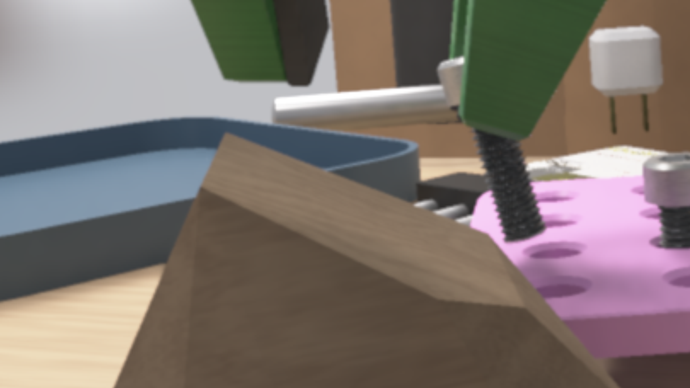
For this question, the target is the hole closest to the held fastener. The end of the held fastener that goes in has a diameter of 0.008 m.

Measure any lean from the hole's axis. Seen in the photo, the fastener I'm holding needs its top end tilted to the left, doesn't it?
No
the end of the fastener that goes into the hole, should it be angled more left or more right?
left
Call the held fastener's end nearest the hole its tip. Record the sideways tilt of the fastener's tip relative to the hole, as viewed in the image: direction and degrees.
Right, 12°
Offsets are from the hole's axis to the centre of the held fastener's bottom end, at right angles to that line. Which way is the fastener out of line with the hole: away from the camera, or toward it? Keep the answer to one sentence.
It is out of line toward the camera.
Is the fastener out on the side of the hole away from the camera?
No
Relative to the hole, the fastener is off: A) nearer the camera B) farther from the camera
A
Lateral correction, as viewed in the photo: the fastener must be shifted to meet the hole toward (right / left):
Right
